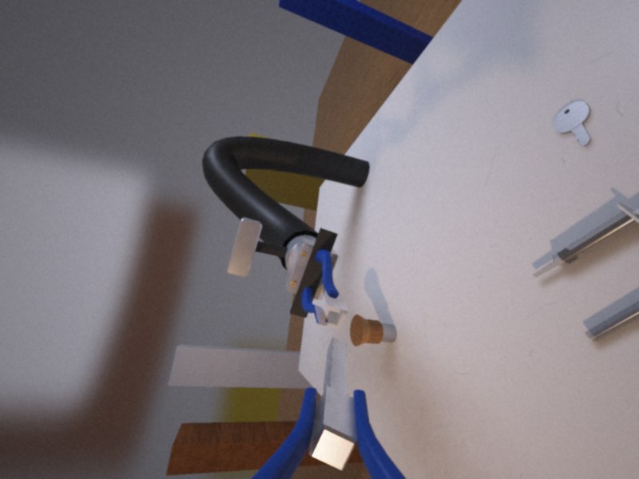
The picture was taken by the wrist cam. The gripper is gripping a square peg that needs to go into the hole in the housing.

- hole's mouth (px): (333, 318)
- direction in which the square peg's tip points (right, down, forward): [0.08, -0.08, 0.99]
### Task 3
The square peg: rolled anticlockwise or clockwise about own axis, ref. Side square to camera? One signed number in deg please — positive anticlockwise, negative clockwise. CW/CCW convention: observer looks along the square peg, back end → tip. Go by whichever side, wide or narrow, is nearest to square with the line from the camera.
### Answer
-21
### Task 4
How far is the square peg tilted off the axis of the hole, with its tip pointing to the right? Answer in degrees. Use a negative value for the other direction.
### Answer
+8
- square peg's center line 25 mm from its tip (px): (335, 368)
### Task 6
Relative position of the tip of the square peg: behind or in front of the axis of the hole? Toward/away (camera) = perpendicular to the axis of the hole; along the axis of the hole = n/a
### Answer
behind
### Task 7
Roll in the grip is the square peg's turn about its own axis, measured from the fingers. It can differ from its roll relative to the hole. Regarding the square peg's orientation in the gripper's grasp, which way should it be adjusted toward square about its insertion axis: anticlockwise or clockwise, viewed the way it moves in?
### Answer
Anticlockwise
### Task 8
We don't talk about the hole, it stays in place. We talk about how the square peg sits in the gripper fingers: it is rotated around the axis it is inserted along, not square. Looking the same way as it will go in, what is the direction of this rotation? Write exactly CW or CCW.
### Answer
CW
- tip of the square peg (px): (336, 346)
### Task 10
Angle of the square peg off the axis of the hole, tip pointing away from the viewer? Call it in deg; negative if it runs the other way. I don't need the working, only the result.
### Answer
+16
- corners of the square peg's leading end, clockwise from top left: (332, 336), (346, 342), (340, 355), (327, 349)
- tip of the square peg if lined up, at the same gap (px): (340, 339)
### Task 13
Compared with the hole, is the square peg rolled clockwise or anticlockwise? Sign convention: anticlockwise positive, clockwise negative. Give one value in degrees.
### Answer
-2
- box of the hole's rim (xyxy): [324, 310, 342, 325]
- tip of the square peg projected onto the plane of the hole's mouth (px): (330, 323)
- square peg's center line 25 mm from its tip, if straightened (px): (345, 377)
